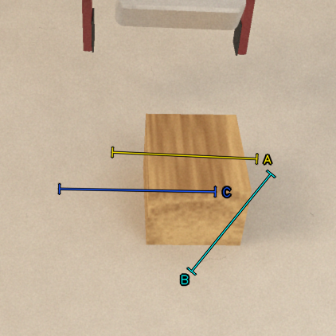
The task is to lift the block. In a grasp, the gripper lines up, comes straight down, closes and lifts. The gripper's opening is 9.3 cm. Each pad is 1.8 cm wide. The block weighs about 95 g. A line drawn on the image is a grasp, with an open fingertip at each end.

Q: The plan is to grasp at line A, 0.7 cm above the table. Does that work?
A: Yes.
